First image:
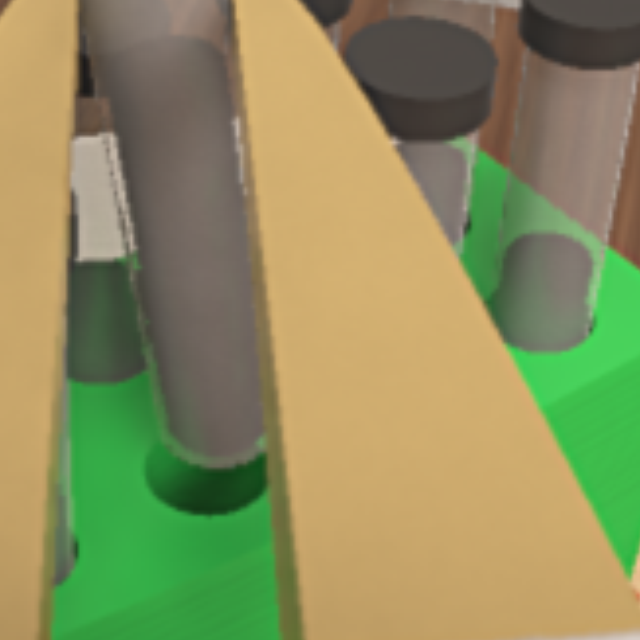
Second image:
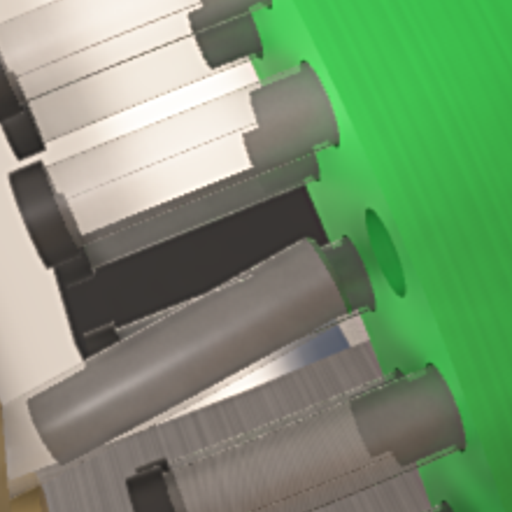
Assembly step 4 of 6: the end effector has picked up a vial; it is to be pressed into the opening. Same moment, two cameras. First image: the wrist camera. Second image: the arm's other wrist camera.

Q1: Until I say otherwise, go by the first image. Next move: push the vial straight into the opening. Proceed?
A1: No. Swing the vial's back end 8° right, pivoting on its tip. Move the vial 1.4 mm left and 2.6 mm farther from the camera. Then guide it straight in.

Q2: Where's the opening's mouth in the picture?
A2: [207, 469]

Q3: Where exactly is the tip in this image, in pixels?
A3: [221, 427]

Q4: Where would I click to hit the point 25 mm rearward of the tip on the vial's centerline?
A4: [197, 273]

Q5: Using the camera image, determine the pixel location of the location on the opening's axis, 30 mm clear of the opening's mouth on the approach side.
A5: [214, 290]

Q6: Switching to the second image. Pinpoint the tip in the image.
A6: [331, 275]

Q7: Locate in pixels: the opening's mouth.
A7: [385, 252]

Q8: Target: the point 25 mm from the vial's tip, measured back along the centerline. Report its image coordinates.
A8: [195, 351]

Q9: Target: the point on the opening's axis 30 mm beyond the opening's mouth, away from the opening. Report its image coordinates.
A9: [216, 321]

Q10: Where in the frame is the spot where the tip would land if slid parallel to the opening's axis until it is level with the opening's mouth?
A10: [389, 251]

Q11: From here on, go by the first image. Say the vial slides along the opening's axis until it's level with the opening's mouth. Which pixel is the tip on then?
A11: [218, 485]
